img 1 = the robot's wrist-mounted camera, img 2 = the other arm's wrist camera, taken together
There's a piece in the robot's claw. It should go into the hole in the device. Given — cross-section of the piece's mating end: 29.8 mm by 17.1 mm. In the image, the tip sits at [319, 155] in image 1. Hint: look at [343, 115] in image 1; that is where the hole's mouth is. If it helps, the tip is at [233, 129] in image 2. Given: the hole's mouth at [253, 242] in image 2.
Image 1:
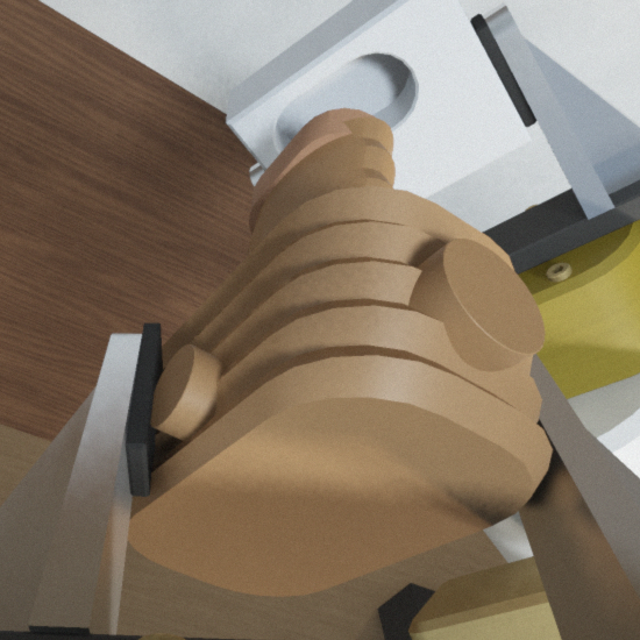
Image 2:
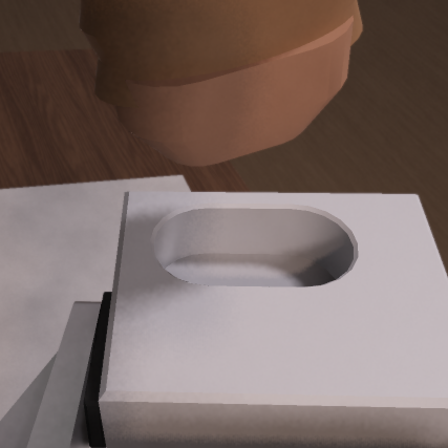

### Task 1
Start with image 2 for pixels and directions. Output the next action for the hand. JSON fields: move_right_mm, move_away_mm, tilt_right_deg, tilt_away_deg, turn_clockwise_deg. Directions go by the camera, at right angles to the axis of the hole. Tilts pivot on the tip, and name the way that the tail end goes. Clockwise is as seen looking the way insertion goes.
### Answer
{"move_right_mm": 4.4, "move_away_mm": -3.2, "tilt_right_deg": 6, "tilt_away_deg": 3, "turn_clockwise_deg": 20}
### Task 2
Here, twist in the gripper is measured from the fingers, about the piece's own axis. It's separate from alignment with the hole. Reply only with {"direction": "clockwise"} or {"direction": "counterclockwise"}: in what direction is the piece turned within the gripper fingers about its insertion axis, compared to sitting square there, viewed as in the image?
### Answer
{"direction": "clockwise"}
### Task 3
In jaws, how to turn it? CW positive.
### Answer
-31.4°
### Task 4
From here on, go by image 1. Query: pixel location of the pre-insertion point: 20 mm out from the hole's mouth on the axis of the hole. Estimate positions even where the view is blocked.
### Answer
[349, 166]
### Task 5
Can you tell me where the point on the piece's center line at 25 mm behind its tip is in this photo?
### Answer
[315, 244]
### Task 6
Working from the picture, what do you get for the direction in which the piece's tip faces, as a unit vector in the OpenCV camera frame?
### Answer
[0.15, -0.77, 0.63]
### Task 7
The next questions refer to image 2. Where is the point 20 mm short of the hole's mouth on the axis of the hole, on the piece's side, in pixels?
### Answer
[267, 124]
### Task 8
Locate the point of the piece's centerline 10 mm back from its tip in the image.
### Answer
[229, 59]
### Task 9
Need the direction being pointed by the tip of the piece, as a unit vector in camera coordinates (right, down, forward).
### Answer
[0.12, 0.63, 0.77]
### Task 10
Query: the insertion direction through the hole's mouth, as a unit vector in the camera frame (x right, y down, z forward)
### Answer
[0.01, 0.66, 0.75]
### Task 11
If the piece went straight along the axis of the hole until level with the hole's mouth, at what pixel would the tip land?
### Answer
[225, 226]
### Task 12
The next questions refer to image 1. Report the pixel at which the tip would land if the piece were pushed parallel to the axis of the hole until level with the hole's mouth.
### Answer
[316, 113]
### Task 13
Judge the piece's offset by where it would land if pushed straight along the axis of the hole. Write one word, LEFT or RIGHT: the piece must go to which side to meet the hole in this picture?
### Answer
RIGHT
